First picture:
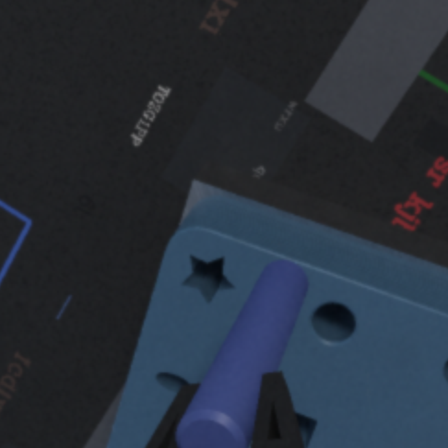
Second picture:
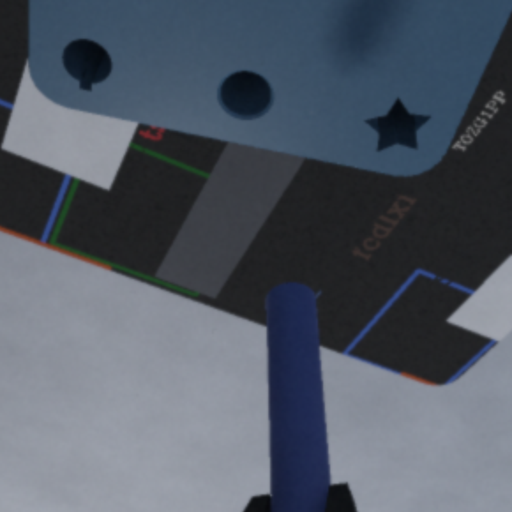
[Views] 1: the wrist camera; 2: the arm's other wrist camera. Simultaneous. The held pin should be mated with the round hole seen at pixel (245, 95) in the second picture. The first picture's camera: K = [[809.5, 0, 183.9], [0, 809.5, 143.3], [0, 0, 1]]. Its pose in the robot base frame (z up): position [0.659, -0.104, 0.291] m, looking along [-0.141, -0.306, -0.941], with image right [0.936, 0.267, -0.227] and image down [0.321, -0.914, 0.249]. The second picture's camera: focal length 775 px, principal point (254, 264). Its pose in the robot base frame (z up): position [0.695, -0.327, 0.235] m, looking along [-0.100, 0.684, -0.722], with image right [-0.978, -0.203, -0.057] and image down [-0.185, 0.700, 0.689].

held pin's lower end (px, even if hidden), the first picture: (284, 281)
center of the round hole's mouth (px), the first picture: (333, 323)
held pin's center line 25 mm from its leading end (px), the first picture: (265, 322)
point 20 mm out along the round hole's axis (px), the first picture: (329, 355)
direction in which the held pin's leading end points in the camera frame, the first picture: [0.29, -0.21, 0.93]
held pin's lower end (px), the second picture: (290, 296)
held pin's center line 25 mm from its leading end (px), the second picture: (295, 378)
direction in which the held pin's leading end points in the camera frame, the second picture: [-0.01, -0.71, 0.70]
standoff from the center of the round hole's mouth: 42.2 mm
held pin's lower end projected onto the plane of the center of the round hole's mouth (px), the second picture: (293, 190)
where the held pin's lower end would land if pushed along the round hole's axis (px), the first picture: (300, 224)

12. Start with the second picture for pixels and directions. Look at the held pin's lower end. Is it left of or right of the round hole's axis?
right

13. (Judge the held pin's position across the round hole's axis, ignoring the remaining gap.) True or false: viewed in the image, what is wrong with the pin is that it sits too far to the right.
True

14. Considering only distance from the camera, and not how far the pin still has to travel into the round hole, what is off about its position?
It is too far from the camera

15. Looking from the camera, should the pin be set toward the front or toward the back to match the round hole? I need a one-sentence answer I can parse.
It should be set toward the front.

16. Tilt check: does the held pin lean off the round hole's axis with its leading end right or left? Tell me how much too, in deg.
left, 4 deg

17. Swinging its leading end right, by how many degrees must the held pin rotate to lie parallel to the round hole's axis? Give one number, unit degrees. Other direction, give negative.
4

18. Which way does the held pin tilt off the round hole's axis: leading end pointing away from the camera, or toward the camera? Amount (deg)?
toward, 1 deg
